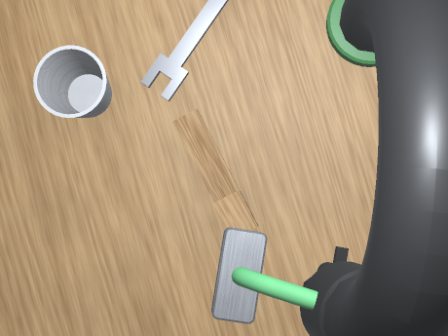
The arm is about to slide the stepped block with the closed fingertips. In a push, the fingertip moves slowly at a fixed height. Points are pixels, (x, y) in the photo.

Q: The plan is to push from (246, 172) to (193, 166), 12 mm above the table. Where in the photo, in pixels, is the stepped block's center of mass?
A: (223, 189)

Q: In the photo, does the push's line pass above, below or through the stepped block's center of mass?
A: Above it

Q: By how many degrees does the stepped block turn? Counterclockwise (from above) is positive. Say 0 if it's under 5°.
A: 29
